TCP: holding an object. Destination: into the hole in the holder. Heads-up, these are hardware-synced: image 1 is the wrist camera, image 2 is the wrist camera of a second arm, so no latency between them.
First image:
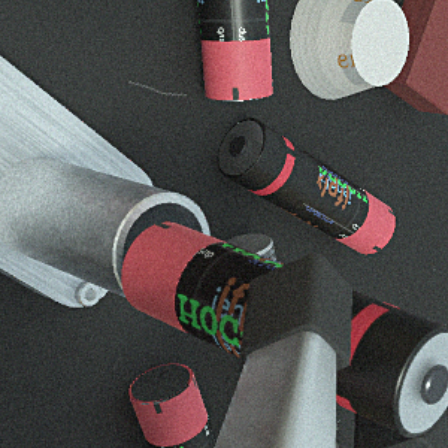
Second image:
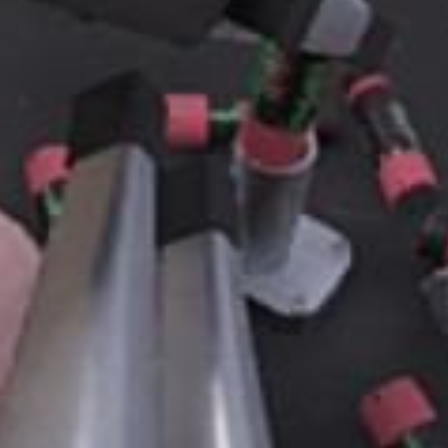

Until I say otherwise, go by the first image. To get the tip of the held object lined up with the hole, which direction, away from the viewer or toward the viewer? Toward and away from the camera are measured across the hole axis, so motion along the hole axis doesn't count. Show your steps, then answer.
The first image: tip at (159, 267), hole at (165, 250)
The second image: tip at (269, 143), hole at (277, 142)
Let g be the gap along the axis, d the offset away from the first image's camera, and s the offset downward in the first image
s ≈ 3.4 mm
In the first image it looks 0.0 mm out along the axis: 0.61 g + 0.79 d - 0.01 s = 0.0
In the second image it looks -0.8 mm out along the axis: 0.71 g - 0.12 d - 0.69 s = -0.8
Solving: g = 1.9 mm, d = -1.4 mm
Answer: away
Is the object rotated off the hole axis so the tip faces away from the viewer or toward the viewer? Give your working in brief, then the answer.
Tip at (159, 267)
50 mm back along its center line: (357, 351)
If it were straight, that would be at (343, 335)
The difference has a component of 19.3 px away from the viewer
At about 3.97 px/mm, that's 19.3 / 3.97 = 4.9 mm
Its back end leans asin(4.9 / 50) = 6° that way, so its tip points toward the viewer
Answer: toward
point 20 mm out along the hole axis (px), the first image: (229, 273)
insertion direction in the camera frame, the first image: [-0.74, -0.23, 0.63]
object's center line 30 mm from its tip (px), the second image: (294, 68)
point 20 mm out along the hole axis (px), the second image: (287, 90)
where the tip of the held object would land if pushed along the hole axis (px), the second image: (268, 148)
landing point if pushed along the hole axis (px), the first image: (153, 265)
